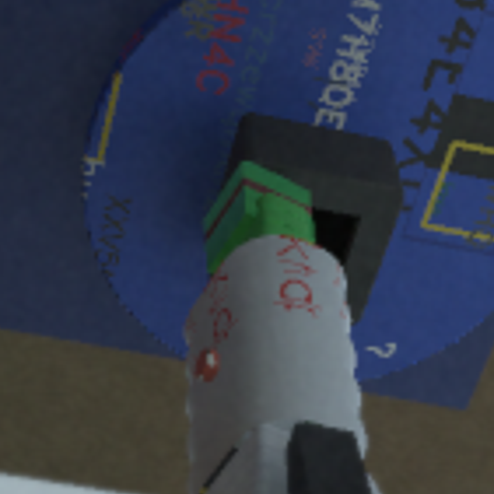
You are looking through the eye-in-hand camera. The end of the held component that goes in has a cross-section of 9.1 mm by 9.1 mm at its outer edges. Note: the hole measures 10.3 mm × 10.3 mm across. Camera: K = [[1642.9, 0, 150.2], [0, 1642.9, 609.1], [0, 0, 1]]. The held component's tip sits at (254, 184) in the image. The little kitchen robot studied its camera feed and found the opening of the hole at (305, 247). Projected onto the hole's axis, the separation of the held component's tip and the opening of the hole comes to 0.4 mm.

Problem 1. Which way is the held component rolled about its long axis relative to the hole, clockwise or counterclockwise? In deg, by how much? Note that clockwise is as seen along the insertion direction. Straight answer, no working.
15° clockwise

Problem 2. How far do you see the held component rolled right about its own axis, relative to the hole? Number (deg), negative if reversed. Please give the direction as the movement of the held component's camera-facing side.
15

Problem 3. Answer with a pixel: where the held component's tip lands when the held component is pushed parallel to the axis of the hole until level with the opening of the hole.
(254, 182)

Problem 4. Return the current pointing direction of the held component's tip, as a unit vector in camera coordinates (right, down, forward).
[0.00, -0.75, 0.67]

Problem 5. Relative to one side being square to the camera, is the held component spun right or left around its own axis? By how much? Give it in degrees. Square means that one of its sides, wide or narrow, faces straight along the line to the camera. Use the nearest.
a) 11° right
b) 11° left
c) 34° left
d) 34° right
d

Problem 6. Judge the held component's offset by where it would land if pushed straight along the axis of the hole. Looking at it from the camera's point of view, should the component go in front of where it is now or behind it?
behind

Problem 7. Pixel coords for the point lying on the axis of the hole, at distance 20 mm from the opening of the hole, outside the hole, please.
(321, 336)

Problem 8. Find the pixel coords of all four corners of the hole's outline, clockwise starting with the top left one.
(277, 203), (357, 219), (333, 289), (255, 275)

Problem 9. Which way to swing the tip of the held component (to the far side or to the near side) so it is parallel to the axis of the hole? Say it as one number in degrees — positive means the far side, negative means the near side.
5

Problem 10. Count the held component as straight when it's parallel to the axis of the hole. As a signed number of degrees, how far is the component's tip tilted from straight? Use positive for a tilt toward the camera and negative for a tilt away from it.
+5°

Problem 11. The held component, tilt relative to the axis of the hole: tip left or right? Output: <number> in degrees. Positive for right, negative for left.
2

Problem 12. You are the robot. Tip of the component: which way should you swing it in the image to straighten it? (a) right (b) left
b

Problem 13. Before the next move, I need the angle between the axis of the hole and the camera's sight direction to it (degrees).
31
